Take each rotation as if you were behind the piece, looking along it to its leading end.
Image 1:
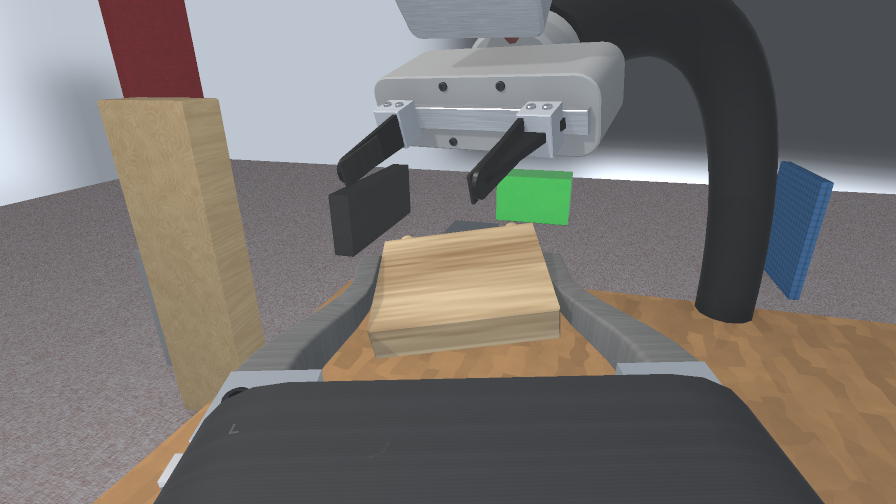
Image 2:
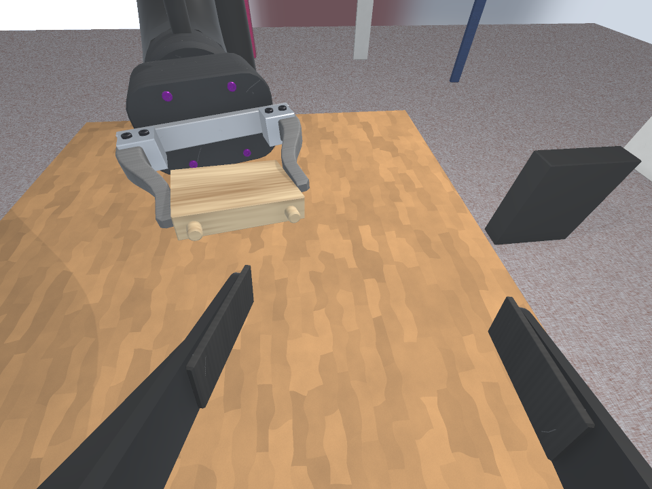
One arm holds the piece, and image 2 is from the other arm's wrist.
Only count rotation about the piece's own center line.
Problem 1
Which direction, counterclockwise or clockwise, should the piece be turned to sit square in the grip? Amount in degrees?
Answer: 7.4 deg clockwise
